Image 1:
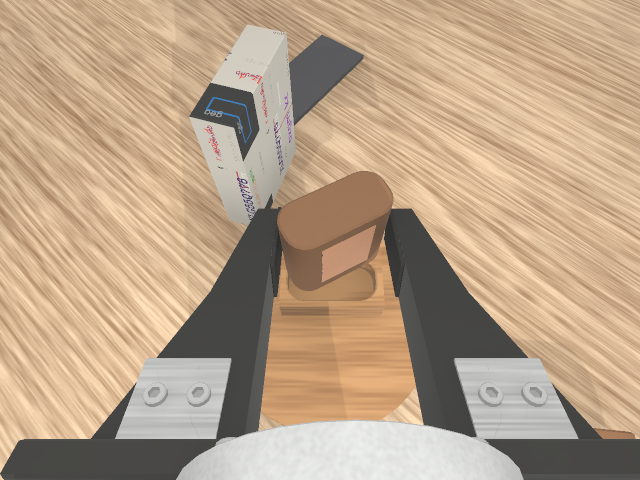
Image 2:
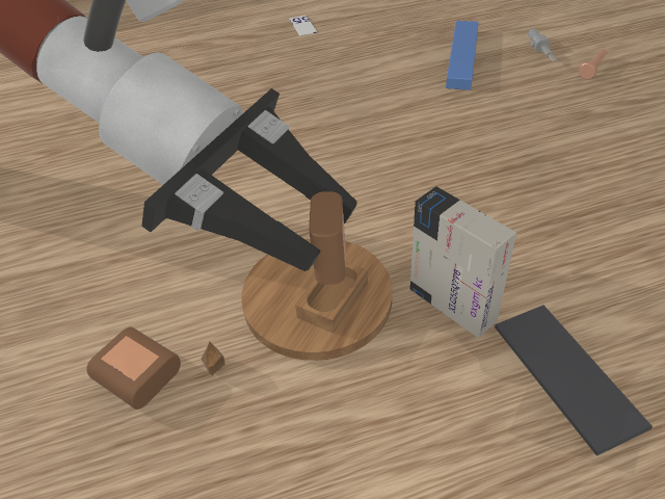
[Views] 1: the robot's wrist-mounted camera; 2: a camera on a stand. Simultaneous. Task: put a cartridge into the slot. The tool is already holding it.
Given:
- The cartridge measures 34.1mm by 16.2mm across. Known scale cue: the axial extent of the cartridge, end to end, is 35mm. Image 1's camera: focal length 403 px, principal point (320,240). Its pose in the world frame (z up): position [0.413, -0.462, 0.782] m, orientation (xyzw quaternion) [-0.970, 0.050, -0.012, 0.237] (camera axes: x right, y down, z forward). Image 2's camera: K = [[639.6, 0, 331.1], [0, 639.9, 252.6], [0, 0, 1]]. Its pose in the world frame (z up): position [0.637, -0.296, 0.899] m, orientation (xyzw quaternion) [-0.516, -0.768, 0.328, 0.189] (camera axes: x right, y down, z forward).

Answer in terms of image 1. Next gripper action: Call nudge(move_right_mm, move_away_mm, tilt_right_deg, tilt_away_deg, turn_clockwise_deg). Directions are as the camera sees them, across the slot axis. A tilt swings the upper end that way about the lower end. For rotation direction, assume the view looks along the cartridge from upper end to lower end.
nudge(0.2, 0.0, 0, 1, 28)
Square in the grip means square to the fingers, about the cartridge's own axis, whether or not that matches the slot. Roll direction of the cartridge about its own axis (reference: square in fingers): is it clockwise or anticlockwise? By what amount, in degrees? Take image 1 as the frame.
28° anticlockwise
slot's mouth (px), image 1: (331,278)
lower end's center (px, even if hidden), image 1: (332,257)
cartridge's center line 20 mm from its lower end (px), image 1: (334,232)
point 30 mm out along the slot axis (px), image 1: (334,245)
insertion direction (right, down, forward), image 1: [0.00, 0.46, 0.89]
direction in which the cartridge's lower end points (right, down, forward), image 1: [0.00, 0.44, 0.90]
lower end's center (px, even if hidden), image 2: (330,261)
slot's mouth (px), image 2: (332,287)
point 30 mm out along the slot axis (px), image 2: (329,249)
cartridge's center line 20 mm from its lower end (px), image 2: (327,234)
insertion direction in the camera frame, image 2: [0.05, 0.70, 0.71]
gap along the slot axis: 20.3 mm
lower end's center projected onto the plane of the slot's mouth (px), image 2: (332,286)
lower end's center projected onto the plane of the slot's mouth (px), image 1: (331,278)
